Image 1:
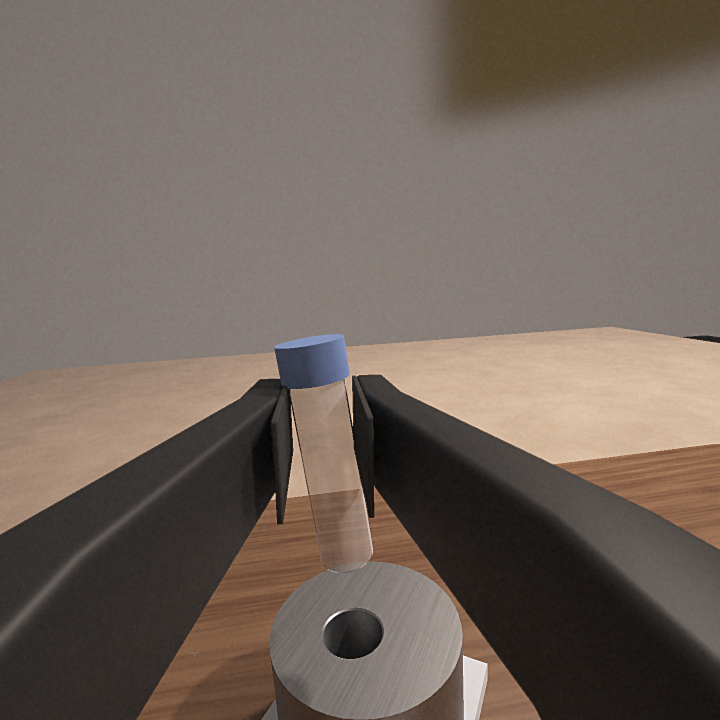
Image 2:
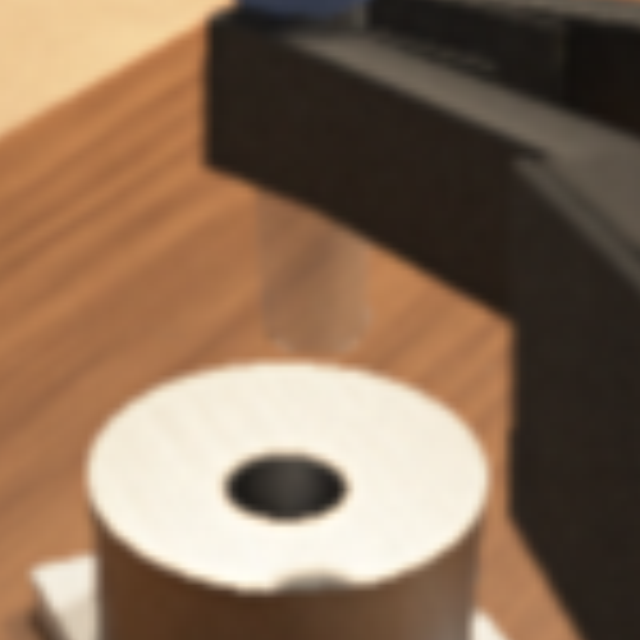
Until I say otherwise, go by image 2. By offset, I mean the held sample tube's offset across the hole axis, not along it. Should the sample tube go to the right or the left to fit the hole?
It should go to the left.
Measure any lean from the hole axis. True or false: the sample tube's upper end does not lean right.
true
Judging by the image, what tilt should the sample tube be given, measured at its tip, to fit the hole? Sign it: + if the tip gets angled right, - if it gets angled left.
-3.3°
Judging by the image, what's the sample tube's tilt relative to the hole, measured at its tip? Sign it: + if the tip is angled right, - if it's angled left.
3.3°
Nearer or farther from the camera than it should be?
nearer
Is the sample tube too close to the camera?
Yes.
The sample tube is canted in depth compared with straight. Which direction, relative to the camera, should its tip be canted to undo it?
Toward the camera
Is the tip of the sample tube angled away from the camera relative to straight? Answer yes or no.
yes
